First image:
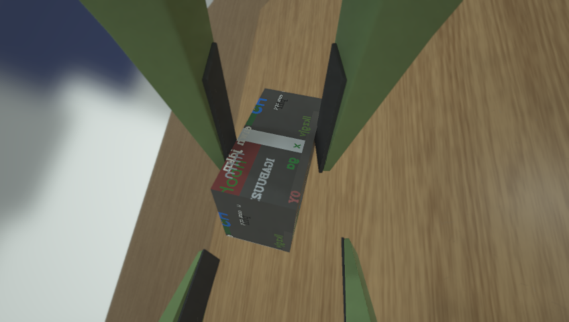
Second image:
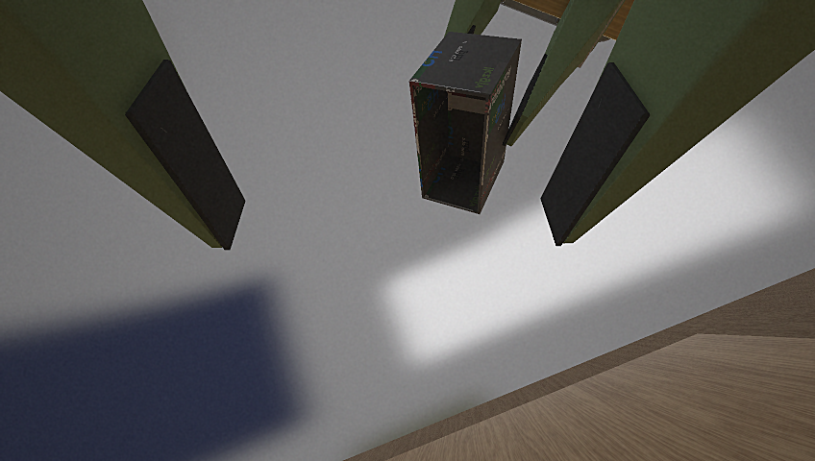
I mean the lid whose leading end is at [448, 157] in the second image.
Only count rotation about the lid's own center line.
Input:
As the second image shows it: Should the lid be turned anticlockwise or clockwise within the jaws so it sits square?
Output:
clockwise
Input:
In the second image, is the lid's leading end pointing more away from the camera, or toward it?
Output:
toward
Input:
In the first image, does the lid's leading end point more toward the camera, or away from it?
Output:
away
